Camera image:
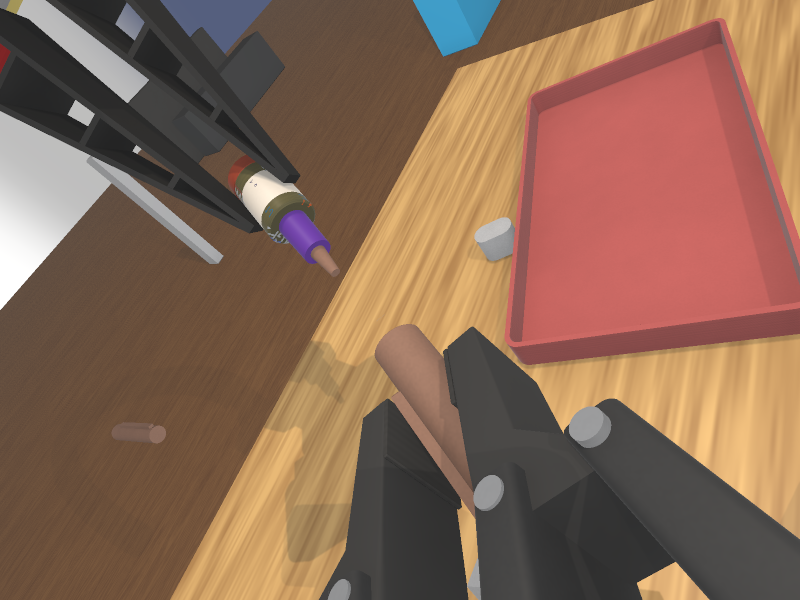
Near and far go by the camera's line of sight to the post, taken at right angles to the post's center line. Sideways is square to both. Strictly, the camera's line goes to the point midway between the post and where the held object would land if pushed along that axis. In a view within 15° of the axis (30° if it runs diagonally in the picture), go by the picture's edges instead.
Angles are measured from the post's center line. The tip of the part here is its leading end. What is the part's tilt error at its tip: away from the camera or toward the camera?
The tip is off by 8° away from the camera.

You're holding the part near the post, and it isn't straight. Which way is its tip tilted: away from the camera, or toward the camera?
away

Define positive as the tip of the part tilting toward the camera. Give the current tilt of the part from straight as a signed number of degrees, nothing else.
-8

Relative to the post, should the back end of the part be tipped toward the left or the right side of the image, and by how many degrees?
Toward the right side, 2 degrees

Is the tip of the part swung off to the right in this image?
Yes.
